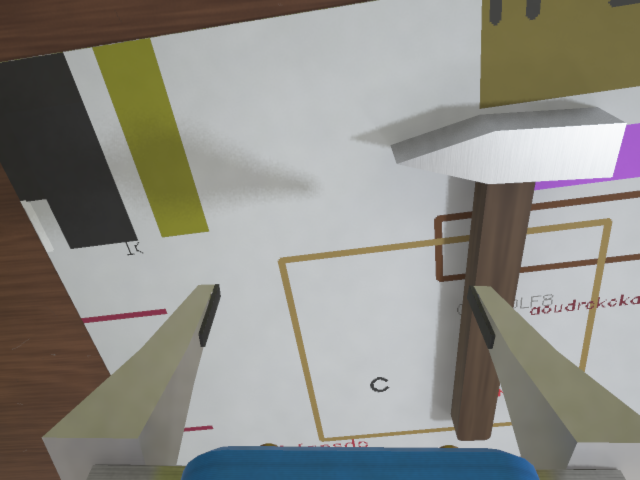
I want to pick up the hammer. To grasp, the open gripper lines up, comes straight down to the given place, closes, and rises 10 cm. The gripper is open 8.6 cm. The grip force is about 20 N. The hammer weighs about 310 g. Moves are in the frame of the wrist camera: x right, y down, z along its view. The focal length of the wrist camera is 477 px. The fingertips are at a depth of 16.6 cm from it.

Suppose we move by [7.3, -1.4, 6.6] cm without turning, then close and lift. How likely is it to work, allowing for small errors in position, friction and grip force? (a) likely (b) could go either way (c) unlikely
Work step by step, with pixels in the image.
Open fingertips: [398, 247] and [575, 248]
Their height above the table: 0.6 cm
Way in: clear.
The fingers overlap it by 1.1 cm from their tips.
Width at the pads: 1.9 cm
Once gripped, the pads press on it head-on.
Weight: about 310 g
Center of mass: [514, 171], 4.2 cm horizontally from the middle of where it's gripped
The pads can hold that.
Answer: a
